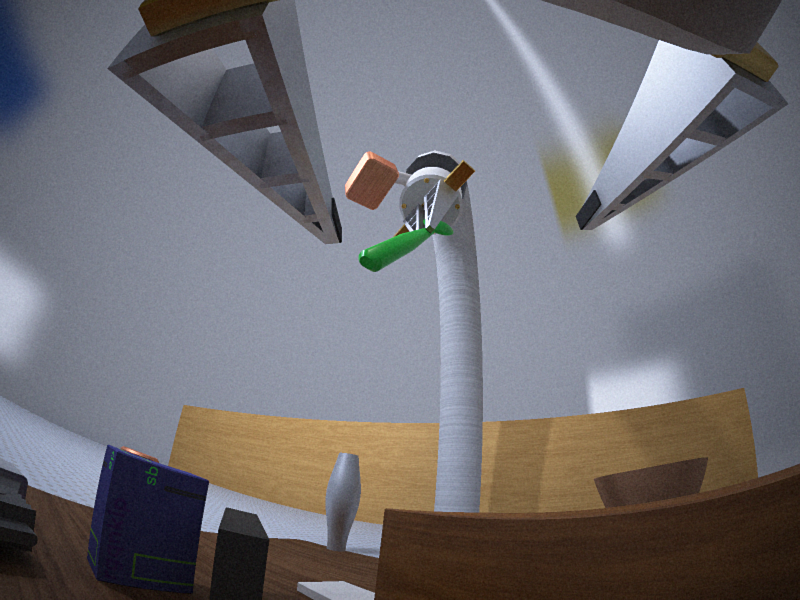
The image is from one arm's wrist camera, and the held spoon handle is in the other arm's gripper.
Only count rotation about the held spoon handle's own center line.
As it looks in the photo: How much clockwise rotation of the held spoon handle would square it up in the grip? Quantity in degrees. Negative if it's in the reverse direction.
17
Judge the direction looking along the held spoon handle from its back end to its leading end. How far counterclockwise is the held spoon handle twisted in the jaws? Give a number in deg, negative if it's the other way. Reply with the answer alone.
-17
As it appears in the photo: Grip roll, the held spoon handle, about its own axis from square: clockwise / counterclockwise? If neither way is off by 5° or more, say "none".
counterclockwise
